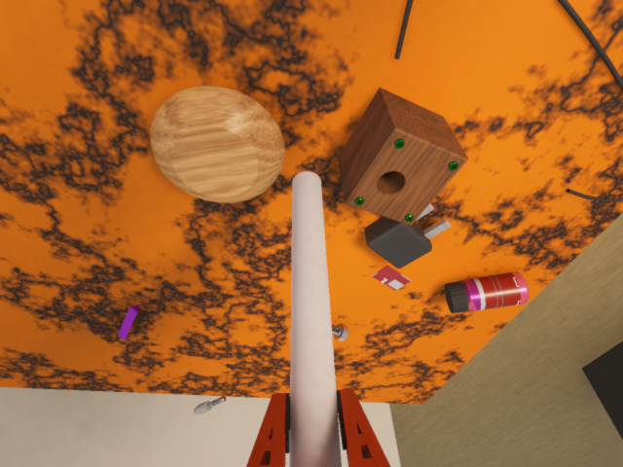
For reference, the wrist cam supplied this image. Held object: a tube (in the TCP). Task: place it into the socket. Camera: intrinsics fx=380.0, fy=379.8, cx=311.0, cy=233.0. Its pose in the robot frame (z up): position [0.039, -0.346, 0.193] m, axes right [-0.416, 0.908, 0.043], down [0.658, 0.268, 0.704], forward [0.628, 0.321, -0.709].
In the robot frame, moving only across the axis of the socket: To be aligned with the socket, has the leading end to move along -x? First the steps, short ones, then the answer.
Move right ≈ 40.7 mm, along [-0.60, 0.80, 0.00]
Move to the far side ≈ 10.6 mm, along [0.80, 0.60, 0.00]
x: 40.7 × -0.6 + 10.6 × 0.8 = -15.9 mm
So: Yes
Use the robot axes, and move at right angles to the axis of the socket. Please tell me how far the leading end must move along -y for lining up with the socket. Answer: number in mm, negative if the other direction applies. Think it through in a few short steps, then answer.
Move right ≈ 40.7 mm, along [-0.60, 0.80, 0.00]
Move to the far side ≈ 10.6 mm, along [0.80, 0.60, 0.00]
y: 40.7 × 0.8 + 10.6 × 0.6 = 38.9 mm
So: -38.9
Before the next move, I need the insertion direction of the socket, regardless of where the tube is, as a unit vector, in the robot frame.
[0.00, 0.00, -1.00]
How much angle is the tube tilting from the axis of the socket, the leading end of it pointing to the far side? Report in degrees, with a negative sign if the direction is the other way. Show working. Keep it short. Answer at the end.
If it were straight, the tube would be seen about 37° from end-on
It's seen about 39° from end-on
Its back end leans 39 - 37 = 2° to the far side, so its leading end points to the near side
So: -2
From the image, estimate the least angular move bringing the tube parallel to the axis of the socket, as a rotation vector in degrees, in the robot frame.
[0, -2, 0]
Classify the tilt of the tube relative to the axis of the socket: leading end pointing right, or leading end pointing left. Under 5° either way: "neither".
neither
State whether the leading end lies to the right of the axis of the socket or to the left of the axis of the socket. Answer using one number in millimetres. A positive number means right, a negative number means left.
-40.7
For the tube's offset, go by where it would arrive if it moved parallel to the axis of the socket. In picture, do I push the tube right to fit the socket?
Yes
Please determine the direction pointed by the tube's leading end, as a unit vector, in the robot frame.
[-0.03, 0.00, -1.00]
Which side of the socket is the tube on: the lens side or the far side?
the lens side
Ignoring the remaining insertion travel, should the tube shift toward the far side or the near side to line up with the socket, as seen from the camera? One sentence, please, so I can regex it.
It should shift toward the far side.
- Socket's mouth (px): (391, 183)
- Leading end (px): (306, 183)
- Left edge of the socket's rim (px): (376, 186)
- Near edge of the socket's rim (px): (390, 171)
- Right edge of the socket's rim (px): (405, 180)
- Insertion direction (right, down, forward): [-0.04, -0.70, 0.71]
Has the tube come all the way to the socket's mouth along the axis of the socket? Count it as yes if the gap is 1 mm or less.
Yes
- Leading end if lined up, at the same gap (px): (391, 183)
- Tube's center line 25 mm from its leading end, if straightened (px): (308, 217)
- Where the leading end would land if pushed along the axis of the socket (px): (306, 182)
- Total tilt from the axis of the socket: 2°
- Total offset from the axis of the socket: 42.0 mm
